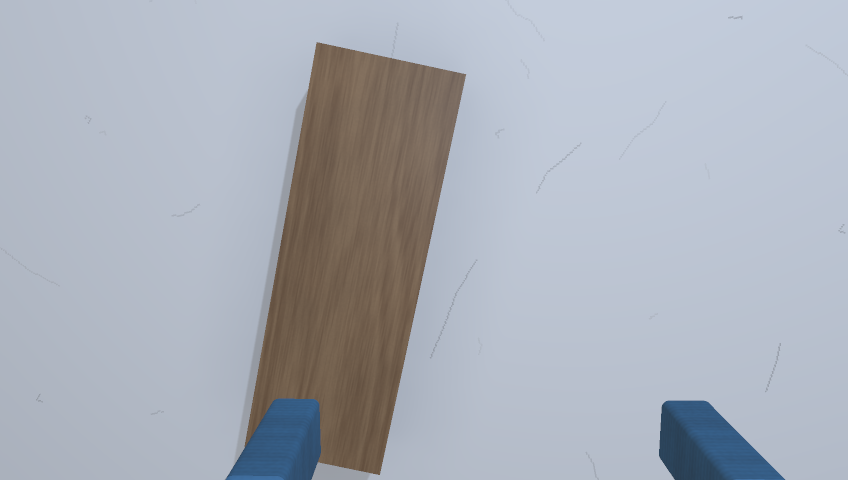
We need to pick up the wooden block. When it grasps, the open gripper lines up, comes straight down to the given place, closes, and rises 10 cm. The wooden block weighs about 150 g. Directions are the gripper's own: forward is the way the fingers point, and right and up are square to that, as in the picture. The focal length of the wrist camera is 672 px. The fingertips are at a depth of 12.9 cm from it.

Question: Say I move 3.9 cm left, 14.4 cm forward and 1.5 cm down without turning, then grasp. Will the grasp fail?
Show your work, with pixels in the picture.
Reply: Open fingertips: (287, 307) and (445, 307)
Their height above the table: 1.1 cm
Way in: a finger hits the wooden block at (275, 331).
Answer: Yes
